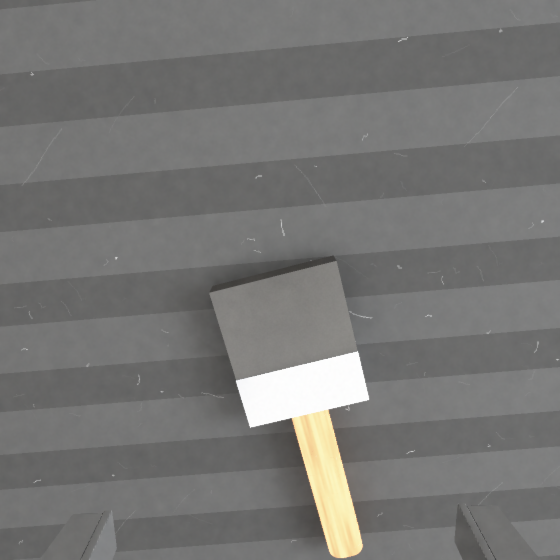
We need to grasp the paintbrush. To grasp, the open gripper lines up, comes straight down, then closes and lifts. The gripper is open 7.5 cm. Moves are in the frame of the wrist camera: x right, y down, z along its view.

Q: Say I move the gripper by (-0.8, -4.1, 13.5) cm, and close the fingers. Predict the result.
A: A finger hits the paintbrush on the way in.

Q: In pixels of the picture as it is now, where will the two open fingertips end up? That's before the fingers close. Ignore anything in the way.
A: (190, 307) and (340, 304)

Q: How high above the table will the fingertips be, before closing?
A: -0.6 cm
